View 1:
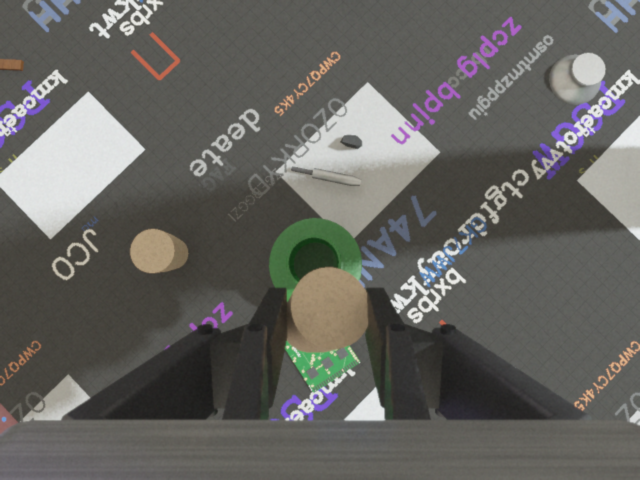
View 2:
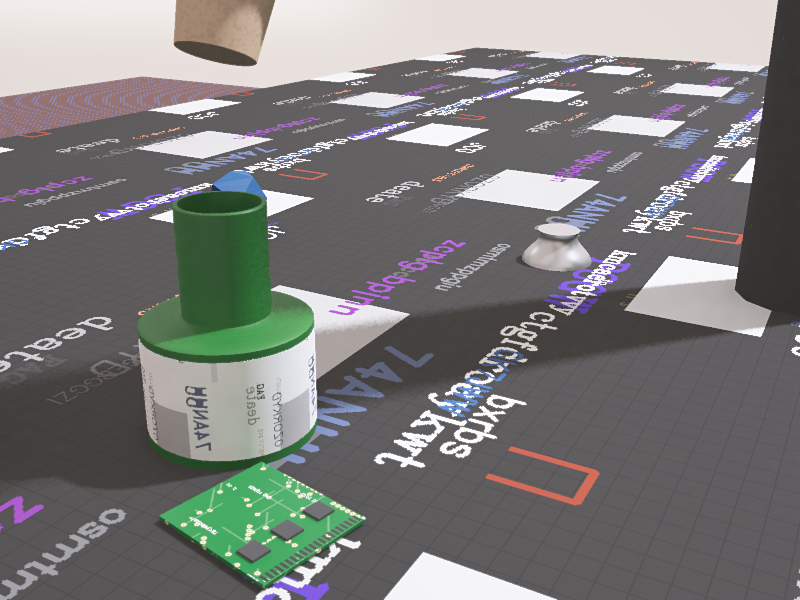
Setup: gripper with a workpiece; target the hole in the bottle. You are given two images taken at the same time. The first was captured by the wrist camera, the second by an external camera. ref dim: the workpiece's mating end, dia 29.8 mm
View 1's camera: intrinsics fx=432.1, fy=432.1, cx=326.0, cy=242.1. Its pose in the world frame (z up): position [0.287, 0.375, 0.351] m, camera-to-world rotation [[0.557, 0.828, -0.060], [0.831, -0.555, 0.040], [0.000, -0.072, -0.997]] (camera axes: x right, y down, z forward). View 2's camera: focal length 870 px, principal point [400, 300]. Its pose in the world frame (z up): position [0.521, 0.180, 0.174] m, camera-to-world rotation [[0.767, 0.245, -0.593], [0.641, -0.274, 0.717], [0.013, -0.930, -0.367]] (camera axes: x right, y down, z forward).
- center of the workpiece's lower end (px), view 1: [308, 324]
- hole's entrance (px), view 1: [313, 262]
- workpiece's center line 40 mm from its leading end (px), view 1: [330, 307]
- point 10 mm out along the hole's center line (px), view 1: [313, 262]
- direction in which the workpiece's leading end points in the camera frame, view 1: [-0.25, 0.34, 0.91]
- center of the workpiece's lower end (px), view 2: [215, 54]
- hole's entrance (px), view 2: [219, 202]
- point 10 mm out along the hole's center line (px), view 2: [218, 174]
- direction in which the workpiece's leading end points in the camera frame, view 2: [-0.18, 0.98, 0.03]
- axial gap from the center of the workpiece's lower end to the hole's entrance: 55 mm
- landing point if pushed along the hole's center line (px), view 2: [226, 226]
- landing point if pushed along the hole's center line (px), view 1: [312, 314]
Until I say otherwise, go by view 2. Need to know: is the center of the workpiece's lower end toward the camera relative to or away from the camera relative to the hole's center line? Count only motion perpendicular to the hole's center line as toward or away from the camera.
toward
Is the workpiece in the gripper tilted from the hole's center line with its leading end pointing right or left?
left
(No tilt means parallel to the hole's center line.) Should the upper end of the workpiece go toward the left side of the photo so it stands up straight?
Yes
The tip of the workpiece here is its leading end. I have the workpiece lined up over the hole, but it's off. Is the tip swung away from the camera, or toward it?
Toward the camera.
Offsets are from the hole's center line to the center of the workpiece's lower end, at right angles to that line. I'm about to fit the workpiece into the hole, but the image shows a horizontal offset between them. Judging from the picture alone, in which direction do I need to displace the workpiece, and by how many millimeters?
Left, 2 mm.
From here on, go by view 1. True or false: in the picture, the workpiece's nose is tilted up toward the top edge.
False
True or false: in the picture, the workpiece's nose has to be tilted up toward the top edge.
True
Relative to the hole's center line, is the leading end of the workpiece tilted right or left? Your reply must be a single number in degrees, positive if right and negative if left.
-15
